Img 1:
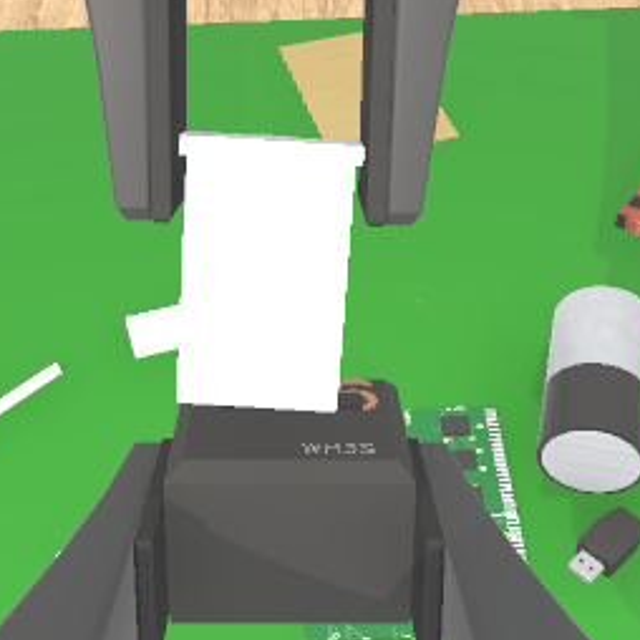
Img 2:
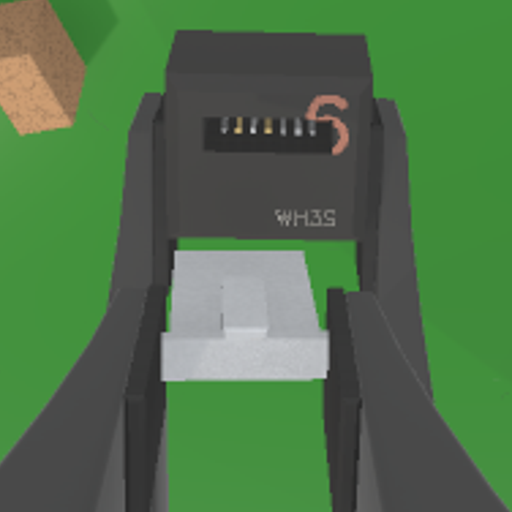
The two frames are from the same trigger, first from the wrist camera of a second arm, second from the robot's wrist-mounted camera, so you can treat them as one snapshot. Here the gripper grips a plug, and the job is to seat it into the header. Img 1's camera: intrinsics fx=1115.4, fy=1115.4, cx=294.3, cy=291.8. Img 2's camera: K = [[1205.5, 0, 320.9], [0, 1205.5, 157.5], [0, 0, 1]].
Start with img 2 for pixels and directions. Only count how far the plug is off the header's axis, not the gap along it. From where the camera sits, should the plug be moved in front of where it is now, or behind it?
in front

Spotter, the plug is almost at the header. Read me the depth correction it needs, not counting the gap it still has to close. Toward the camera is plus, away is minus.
+16 mm

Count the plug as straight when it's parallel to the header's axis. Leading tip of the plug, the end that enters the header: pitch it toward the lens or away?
Toward the lens

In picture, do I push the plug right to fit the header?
Yes

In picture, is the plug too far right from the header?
No

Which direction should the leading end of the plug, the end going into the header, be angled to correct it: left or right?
right

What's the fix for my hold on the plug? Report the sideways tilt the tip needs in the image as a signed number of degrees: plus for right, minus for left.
3°
